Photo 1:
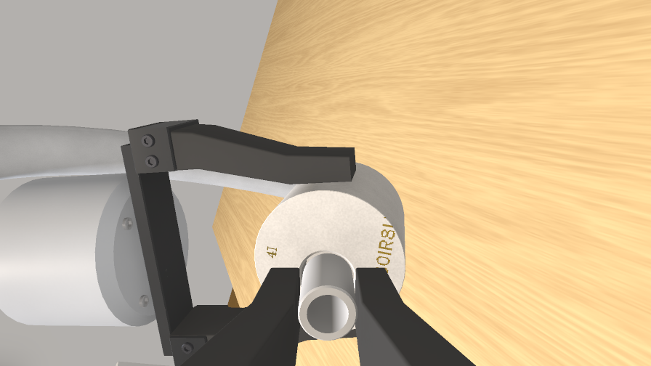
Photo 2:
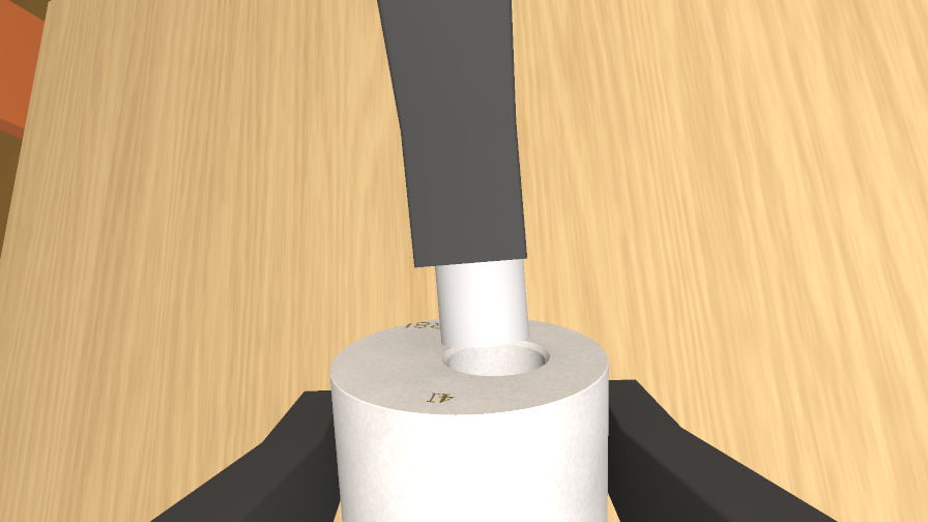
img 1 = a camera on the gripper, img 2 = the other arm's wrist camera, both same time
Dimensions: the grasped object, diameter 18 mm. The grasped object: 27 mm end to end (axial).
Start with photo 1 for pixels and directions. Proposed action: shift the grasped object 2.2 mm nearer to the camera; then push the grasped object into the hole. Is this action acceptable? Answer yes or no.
No. That move goes the wrong way. Tilt the grasped object's tail end 8 degrees to the left and 6 degrees further from the camera, pivoting on its tip. Move the grasped object 2.2 mm further from the camera. Then slide it straight in.
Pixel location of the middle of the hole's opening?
[327, 277]
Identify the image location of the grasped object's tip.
[327, 276]
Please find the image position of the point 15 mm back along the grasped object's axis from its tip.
[327, 295]
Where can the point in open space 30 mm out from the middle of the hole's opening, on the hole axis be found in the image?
[311, 323]
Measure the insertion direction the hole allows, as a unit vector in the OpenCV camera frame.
[0.16, -0.25, 0.95]
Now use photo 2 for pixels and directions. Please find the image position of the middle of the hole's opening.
[495, 355]
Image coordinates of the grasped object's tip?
[485, 339]
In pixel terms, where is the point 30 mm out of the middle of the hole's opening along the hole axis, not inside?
[491, 208]
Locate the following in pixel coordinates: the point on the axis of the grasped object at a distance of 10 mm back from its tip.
[481, 290]
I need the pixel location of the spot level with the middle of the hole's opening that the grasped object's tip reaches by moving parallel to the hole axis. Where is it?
[485, 354]
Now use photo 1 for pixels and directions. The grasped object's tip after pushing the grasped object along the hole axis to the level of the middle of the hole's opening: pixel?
[329, 272]
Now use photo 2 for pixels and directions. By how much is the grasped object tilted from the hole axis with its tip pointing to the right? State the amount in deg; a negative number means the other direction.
3
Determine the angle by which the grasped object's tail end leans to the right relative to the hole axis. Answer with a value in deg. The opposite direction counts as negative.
-3
